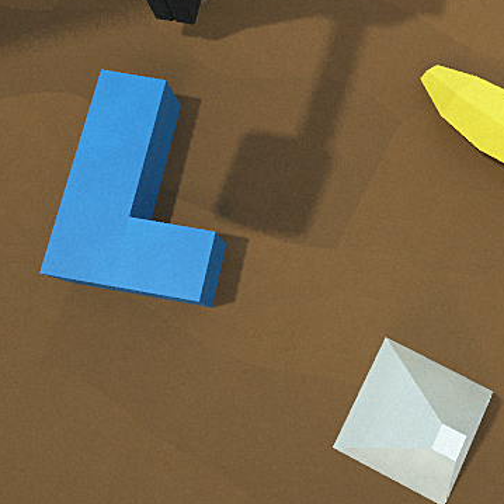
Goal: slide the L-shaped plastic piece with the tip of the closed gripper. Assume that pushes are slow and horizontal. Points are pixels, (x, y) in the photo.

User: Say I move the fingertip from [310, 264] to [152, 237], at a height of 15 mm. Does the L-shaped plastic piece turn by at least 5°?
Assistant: Yes.
